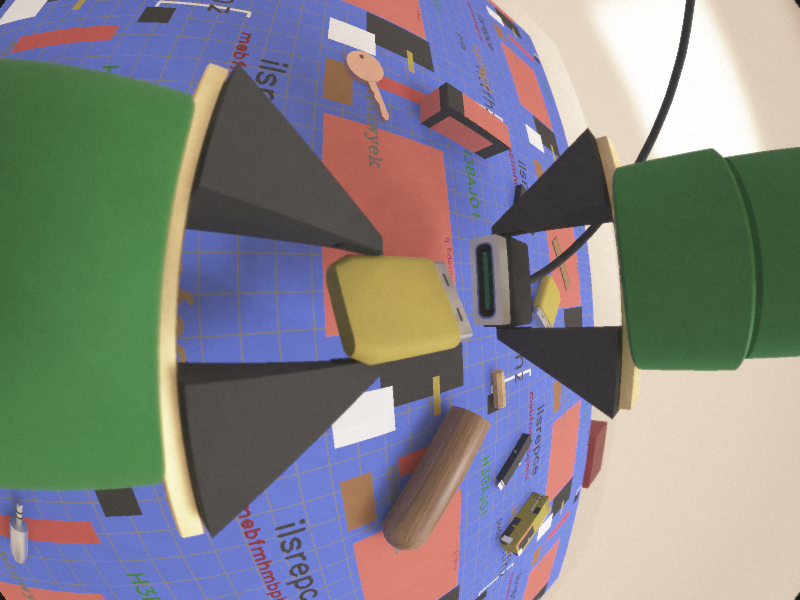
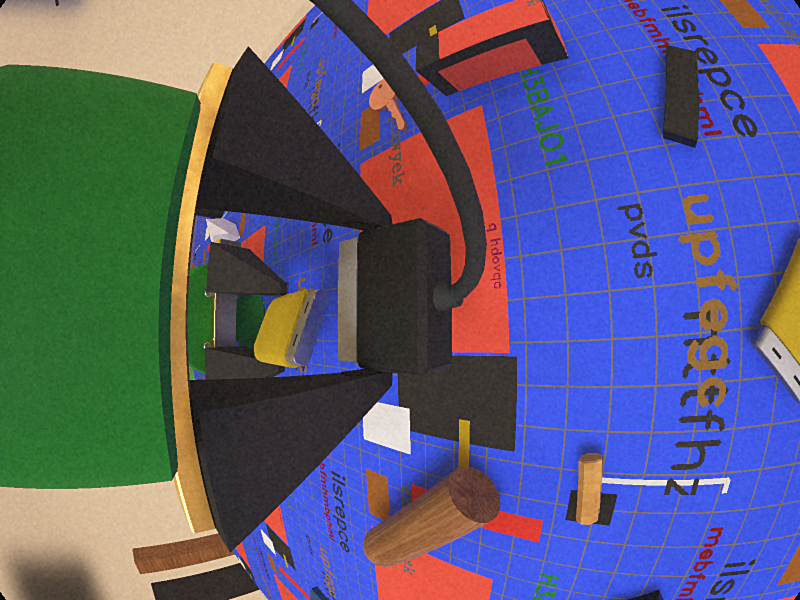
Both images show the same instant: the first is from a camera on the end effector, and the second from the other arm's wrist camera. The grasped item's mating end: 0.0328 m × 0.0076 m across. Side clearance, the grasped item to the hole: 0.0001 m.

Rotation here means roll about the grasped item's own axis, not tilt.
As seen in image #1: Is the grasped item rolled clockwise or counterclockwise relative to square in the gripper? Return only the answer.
Counterclockwise

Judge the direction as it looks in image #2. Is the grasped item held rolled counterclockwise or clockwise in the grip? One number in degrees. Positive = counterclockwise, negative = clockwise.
-23

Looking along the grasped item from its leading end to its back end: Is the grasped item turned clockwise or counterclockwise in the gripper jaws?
Clockwise

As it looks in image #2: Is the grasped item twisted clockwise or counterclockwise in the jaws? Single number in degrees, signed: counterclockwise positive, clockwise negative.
-23

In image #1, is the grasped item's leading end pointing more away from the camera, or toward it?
Away
